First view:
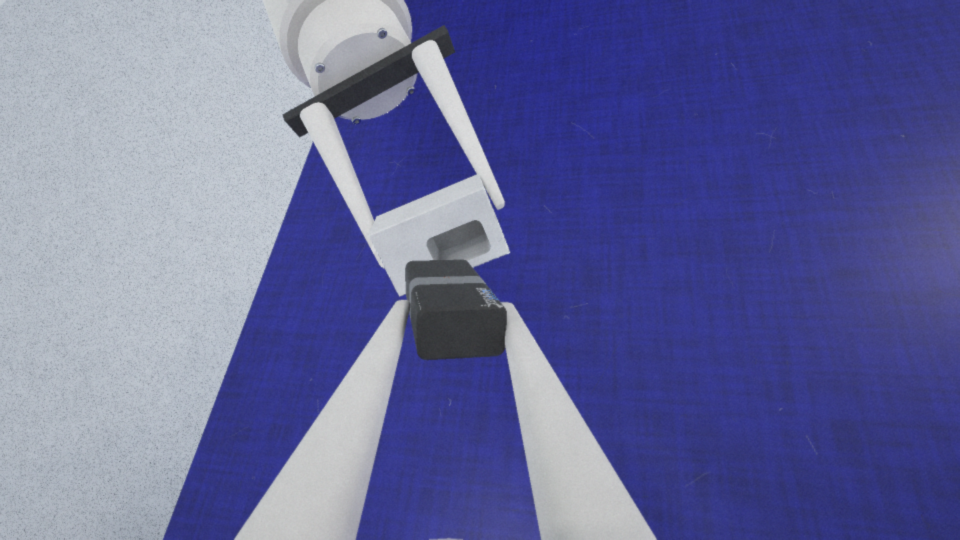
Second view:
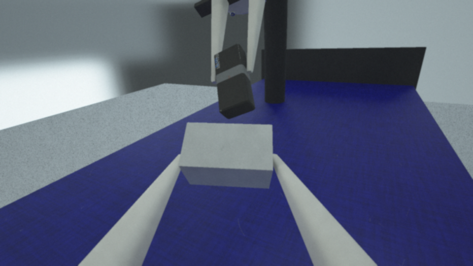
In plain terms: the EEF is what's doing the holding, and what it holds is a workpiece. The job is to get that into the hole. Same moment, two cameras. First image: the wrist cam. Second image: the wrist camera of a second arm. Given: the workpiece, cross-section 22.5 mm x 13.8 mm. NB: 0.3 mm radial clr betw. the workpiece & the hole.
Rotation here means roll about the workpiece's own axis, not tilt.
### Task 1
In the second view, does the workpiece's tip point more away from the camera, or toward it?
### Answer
toward
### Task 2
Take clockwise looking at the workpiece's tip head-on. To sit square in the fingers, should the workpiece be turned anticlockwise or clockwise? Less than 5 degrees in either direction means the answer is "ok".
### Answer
ok
